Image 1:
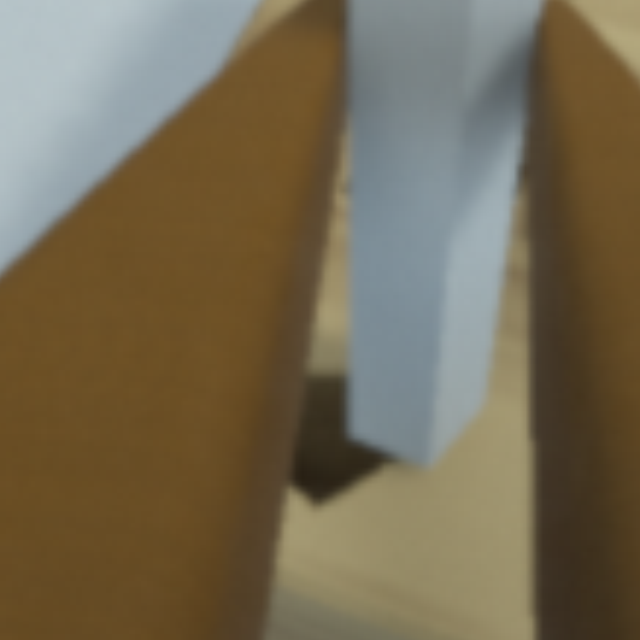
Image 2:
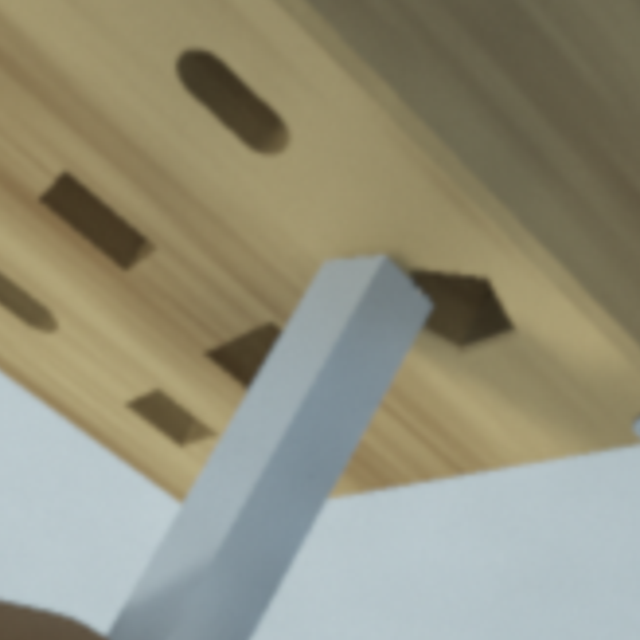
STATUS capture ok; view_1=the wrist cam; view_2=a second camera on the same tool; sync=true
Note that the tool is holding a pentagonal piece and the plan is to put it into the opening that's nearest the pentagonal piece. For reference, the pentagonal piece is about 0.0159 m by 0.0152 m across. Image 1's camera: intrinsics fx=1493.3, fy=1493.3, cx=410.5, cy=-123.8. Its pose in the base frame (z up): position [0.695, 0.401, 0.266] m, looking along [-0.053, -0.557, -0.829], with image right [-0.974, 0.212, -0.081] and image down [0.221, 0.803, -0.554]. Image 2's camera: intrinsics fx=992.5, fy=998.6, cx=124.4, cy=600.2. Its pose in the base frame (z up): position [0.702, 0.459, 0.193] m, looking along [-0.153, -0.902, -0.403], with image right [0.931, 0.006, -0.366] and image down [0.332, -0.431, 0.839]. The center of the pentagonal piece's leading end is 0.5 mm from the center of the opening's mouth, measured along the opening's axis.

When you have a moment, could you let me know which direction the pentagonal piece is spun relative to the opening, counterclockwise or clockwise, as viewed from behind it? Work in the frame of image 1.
Counterclockwise
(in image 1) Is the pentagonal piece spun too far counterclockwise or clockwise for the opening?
Counterclockwise
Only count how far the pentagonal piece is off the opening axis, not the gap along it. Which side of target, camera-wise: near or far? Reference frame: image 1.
Far.
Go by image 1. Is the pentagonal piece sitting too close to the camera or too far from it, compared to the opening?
Too far
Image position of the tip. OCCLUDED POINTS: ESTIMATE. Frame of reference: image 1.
[411, 401]
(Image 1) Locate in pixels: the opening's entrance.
[324, 430]
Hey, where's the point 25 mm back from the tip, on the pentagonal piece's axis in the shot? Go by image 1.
[418, 292]
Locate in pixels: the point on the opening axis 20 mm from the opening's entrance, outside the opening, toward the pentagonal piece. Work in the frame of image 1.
[314, 348]
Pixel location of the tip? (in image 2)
[377, 290]
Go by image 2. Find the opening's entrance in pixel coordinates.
[452, 311]
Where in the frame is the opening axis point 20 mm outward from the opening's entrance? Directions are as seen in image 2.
[393, 433]
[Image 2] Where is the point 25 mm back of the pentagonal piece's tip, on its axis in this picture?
[295, 436]
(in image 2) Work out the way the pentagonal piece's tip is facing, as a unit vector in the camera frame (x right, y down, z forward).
[0.49, -0.84, 0.23]
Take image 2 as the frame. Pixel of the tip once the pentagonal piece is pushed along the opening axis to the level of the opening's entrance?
[378, 288]
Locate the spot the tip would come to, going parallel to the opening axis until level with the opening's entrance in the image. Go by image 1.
[411, 403]
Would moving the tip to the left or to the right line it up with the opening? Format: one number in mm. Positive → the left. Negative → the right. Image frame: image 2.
-10
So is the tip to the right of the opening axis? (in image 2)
No
